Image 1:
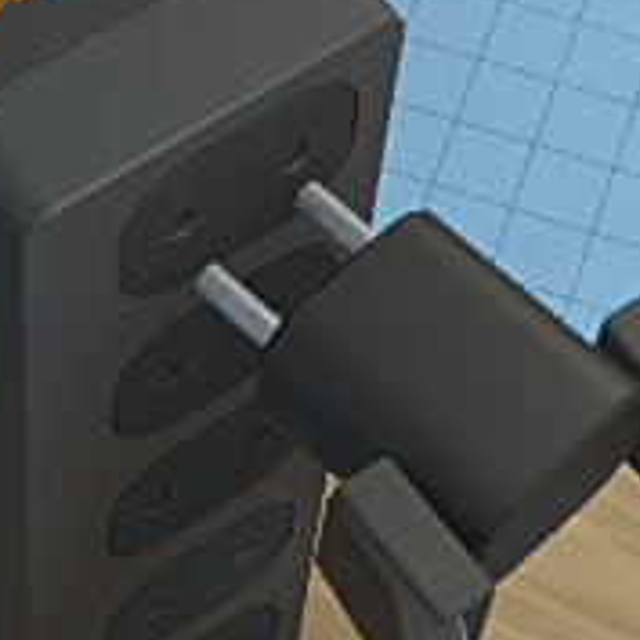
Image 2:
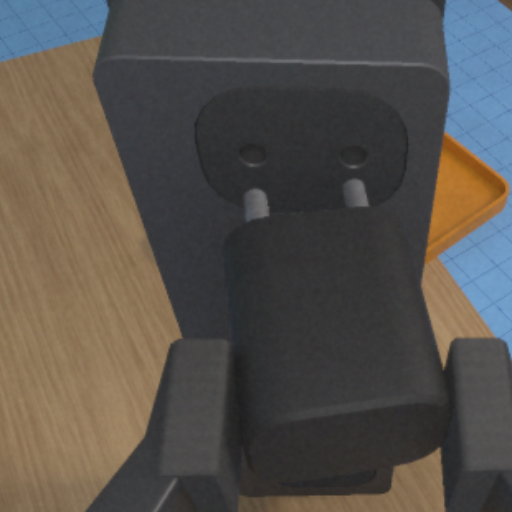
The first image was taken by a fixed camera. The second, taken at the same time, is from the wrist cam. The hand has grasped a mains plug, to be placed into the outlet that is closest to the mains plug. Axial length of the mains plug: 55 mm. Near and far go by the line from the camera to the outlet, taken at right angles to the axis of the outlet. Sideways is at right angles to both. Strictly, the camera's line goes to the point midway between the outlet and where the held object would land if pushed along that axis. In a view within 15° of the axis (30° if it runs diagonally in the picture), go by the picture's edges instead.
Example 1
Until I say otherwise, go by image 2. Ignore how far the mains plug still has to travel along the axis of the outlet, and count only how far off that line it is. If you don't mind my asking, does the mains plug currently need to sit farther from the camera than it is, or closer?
closer
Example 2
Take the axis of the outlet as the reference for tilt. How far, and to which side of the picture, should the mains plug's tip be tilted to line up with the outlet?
9° to the right
